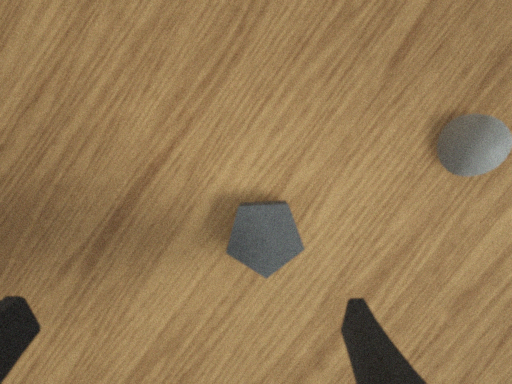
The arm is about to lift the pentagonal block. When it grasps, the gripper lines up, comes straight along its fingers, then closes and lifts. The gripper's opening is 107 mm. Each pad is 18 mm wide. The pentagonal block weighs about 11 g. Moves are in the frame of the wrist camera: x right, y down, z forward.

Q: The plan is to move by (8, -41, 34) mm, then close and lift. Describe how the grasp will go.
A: A finger catches its edge, and pushes it aside.

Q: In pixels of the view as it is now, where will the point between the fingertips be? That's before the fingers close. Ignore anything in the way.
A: (226, 192)

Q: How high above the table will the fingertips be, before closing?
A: 7 mm

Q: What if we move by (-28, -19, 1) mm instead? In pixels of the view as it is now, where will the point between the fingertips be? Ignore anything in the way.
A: (110, 257)

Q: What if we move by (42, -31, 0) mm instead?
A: (311, 222)
